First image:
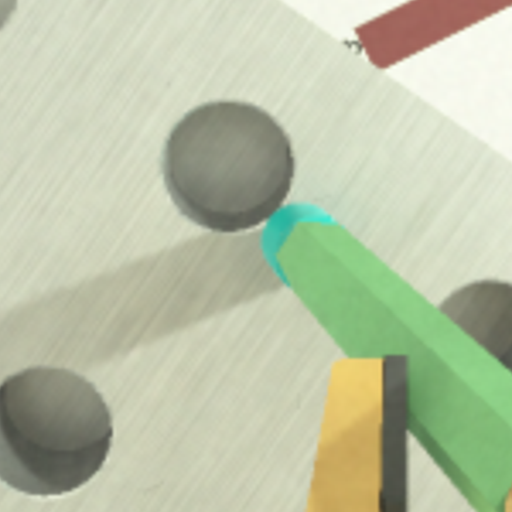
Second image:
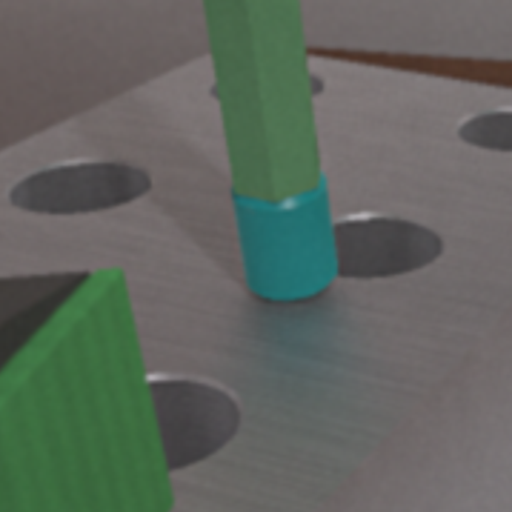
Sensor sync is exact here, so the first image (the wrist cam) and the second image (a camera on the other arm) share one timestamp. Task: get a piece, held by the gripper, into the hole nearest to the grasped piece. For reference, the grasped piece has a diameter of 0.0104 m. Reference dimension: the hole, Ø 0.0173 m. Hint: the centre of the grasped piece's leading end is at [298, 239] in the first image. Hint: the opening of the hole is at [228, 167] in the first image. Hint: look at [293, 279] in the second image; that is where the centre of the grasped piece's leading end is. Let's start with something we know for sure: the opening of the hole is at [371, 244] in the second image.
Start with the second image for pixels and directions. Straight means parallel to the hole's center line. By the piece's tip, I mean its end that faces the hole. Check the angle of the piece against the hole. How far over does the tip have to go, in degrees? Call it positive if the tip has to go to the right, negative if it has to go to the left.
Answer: -3°

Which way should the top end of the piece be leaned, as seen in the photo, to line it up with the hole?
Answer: Right

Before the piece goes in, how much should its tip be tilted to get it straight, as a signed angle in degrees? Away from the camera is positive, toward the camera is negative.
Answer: -7°

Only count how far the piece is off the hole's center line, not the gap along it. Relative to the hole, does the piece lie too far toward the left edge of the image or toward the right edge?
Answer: It lies too far toward the left edge.

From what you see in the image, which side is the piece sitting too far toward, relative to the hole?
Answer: The left

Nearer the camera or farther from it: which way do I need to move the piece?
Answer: Farther from it.

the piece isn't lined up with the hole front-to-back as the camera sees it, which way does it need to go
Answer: back, away from the camera

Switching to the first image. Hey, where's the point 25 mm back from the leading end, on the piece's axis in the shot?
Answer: [331, 273]

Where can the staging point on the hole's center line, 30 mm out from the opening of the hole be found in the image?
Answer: [228, 183]

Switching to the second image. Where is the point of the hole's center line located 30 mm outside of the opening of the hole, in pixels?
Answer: [362, 10]

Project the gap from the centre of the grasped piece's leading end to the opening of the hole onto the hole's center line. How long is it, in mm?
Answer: 0.7 mm

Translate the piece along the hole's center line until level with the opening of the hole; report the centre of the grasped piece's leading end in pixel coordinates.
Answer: [293, 285]

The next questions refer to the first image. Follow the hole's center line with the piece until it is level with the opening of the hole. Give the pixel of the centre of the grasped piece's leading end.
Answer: [298, 239]
